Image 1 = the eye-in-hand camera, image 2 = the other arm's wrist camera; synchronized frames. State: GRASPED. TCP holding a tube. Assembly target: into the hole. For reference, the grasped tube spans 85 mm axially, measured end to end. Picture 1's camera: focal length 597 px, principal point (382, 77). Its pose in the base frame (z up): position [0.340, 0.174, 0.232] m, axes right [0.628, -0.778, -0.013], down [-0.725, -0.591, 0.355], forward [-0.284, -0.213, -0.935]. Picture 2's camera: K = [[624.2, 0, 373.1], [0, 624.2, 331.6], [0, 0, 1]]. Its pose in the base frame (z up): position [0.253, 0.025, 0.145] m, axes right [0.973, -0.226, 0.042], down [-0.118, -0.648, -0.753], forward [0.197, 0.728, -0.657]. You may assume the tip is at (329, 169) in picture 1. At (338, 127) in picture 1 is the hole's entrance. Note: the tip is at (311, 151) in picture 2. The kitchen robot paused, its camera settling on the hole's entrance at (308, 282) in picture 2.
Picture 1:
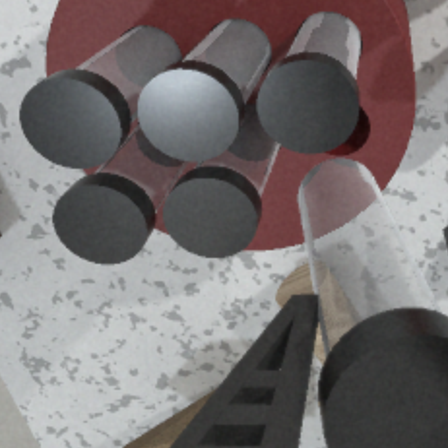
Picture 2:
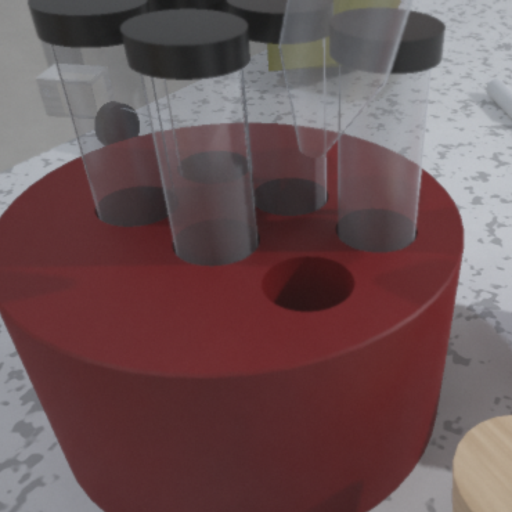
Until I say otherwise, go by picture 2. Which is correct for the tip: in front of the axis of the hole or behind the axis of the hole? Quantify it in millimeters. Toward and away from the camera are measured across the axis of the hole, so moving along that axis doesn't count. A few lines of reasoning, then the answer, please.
Picture 2: tip at (311, 151), hole at (308, 282)
Picture 1: tip at (329, 169), hole at (338, 127)
Let g be the gap along the axis, d the offset away from picture 2's camera, and s the offset to the right in picture 2
s ≈ 1.5 mm
In picture 2 it looks 24.9 mm out along the axis: 0.8 g + 0.6 d = 24.9
In picture 1 it looks 11.3 mm out along the axis: 0.44 g - 0.52 d - 0.73 s = 11.3
Solving: g = 30.0 mm, d = 1.5 mm
Final answer: behind, 1.5 mm
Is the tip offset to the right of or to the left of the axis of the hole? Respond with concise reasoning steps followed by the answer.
Tip at (311, 151), hole at (308, 282)
Gap along the axis ≈ 30.0 mm
Pushed straight in, it lands at (314, 278)
Its miss has a component of 6.6 px to the right
Scale that way ≈ 4.56 px/mm
Offset = 6.6 / 4.56 = 1.4 mm
Final answer: right
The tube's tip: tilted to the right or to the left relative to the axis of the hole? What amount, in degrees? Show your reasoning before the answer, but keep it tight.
Tip at (311, 151)
20 mm back along its center line: (338, 46)
If it were straight, that would be at (308, 39)
The difference has a component of 29.2 px to the right
At about 5.94 px/mm, that's 29.2 / 5.94 = 4.9 mm
Its rear end leans asin(4.9 / 20) = 14° that way, so its tip points to the left
Final answer: left, 14 degrees
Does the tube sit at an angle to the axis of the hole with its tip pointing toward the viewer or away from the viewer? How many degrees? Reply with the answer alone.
away, 4 degrees
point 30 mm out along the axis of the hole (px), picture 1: (329, 175)
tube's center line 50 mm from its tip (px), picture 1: (362, 268)
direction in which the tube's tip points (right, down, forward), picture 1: [-0.21, -0.23, 0.95]
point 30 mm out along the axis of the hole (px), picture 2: (304, 154)
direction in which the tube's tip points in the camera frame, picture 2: [-0.29, 0.69, 0.66]
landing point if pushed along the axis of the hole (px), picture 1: (338, 121)
